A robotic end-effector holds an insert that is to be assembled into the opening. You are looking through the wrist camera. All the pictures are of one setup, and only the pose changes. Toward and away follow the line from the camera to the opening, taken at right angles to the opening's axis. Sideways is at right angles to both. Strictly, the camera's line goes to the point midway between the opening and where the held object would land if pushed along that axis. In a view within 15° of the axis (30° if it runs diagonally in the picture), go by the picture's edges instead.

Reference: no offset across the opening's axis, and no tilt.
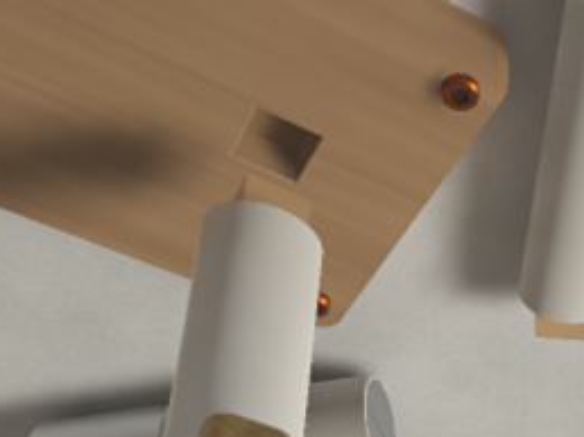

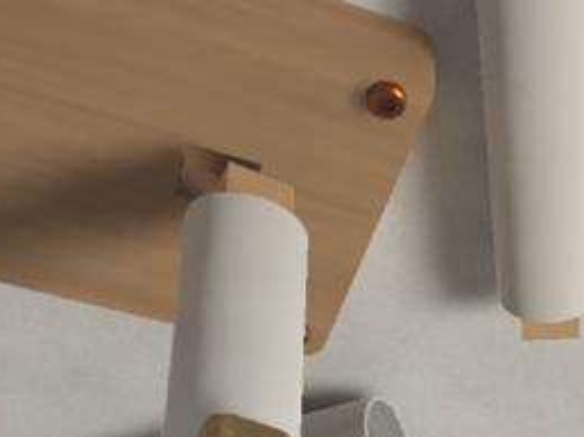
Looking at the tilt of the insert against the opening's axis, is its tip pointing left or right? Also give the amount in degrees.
Left, 2°
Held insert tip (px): (249, 195)

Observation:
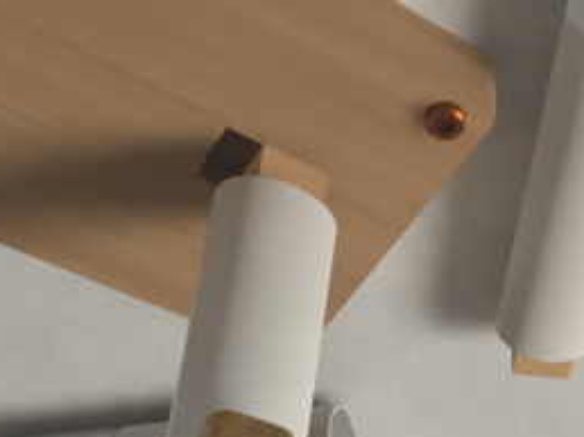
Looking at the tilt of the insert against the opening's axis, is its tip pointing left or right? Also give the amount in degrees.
Right, 1°
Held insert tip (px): (282, 177)

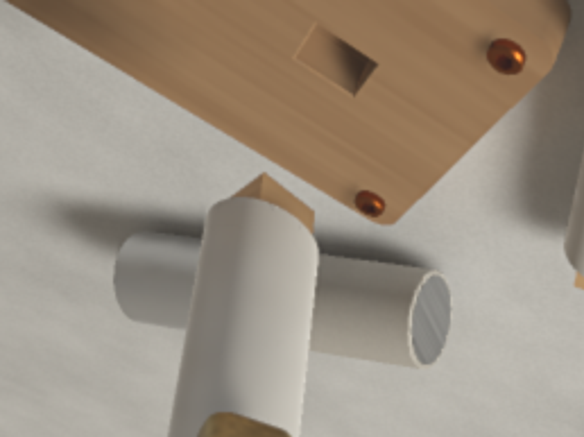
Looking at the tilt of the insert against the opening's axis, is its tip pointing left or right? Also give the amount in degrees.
Left, 12°
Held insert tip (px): (267, 206)

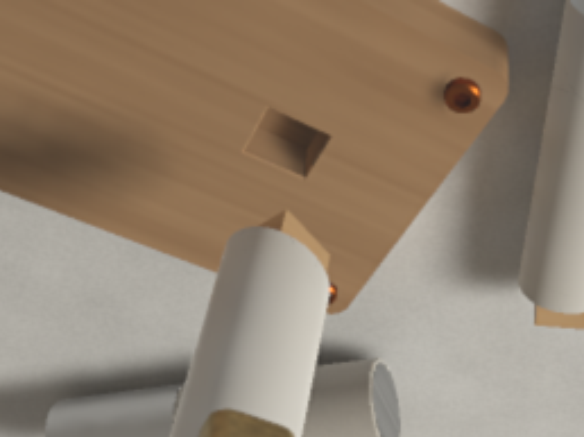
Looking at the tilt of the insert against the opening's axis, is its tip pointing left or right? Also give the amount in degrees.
Right, 4°
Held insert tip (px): (284, 244)
